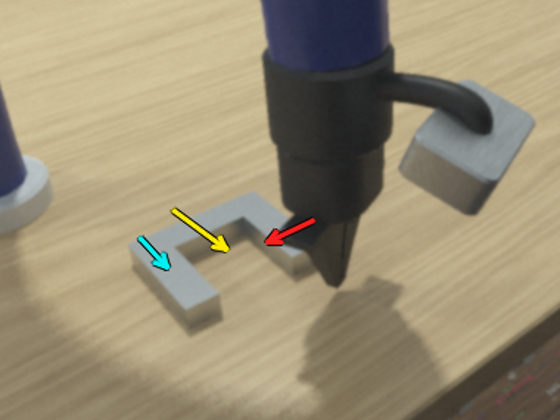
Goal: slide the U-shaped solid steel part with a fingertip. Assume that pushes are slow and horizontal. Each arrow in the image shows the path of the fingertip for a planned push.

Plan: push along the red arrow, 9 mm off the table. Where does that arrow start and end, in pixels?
From (313, 220) to (268, 241)

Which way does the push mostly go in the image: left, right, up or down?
left

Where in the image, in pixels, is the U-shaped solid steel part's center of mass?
(219, 248)

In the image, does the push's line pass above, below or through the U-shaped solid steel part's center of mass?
Below it

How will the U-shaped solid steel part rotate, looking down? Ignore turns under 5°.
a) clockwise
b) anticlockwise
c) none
a
